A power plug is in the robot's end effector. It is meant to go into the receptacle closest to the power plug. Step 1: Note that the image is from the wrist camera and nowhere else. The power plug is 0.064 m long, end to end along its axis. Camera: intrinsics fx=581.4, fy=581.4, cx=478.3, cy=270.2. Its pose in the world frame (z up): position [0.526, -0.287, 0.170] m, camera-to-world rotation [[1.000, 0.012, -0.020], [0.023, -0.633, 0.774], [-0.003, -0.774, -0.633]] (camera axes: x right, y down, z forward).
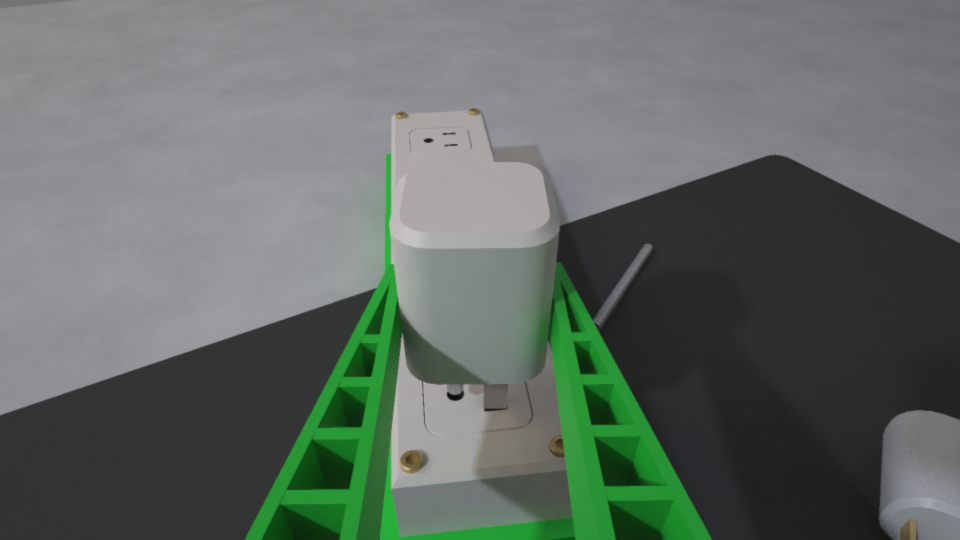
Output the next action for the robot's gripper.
Turn the power plug 6° counterclockwise, as seen from its top. Shift the power plug 4.1 mm away from the camera. Then slide it straight in.
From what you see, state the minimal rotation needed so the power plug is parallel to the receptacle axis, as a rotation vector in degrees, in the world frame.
[0, 0, 0]
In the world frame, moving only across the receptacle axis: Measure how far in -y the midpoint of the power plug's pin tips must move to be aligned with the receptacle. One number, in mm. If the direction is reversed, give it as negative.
-4.1
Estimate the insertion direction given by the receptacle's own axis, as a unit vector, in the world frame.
[0.00, 0.00, -1.00]
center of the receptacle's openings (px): (475, 391)
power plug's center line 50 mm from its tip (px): (474, 245)
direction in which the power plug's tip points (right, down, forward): [0.00, 0.77, 0.63]
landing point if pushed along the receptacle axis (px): (476, 403)
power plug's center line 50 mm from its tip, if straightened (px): (474, 245)
